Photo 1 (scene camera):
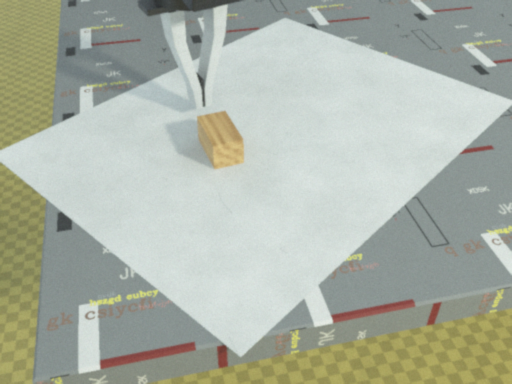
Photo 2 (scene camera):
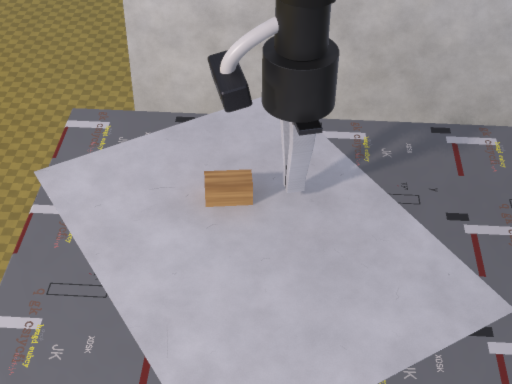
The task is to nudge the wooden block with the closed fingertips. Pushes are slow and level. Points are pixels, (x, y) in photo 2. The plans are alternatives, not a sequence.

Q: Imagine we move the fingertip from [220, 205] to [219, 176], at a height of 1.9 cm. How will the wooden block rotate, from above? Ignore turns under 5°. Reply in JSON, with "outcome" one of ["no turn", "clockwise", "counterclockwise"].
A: {"outcome": "clockwise"}

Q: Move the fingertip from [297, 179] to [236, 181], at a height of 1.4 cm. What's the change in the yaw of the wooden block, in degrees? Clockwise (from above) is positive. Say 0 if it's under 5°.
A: -10

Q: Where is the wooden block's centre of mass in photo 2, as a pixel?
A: [228, 188]

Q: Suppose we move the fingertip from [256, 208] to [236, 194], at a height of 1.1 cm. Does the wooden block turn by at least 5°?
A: Yes

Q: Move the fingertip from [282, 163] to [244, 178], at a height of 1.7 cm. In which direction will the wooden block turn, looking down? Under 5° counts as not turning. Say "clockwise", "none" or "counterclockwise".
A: none

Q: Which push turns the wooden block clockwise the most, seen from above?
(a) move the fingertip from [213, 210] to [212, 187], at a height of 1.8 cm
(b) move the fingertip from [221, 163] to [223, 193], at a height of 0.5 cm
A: (a)

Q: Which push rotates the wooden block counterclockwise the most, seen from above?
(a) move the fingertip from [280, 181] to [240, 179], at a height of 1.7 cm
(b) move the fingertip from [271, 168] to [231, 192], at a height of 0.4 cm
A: (a)
